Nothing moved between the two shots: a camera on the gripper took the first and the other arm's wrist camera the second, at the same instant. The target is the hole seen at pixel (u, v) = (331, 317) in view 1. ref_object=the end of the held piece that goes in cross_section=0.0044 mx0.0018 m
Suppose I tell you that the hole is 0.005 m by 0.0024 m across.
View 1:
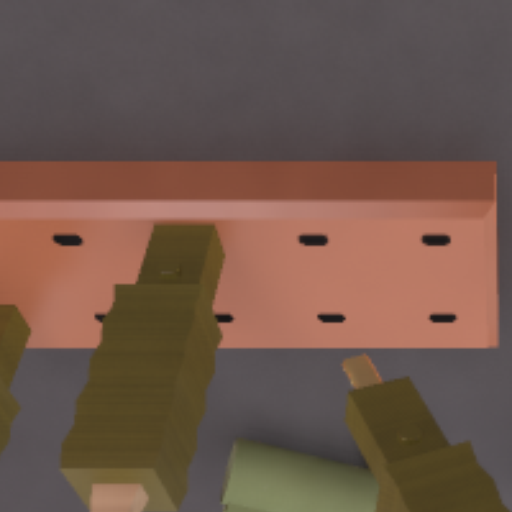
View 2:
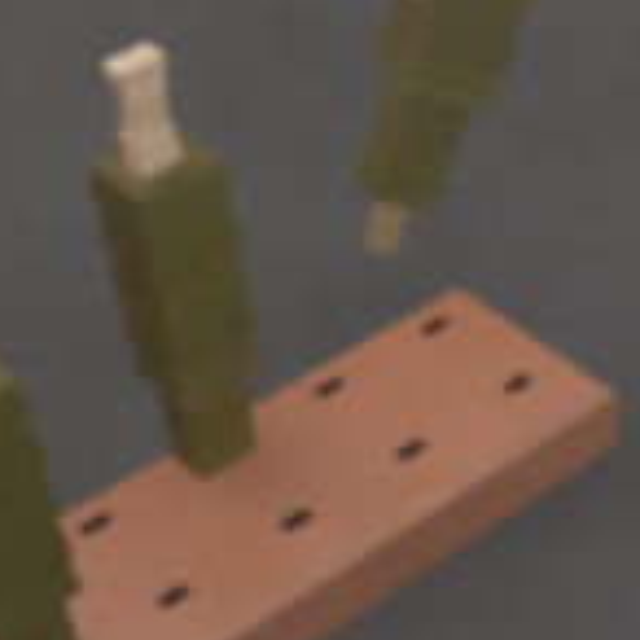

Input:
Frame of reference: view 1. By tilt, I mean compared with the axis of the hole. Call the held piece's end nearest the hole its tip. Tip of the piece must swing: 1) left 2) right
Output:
2
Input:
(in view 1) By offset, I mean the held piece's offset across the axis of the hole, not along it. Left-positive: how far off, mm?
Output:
-5 mm
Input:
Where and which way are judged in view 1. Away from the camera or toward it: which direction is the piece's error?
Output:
Toward the camera.
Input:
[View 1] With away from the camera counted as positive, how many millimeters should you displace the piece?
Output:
16 mm
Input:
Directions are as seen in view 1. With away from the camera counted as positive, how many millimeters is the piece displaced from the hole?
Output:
-16 mm
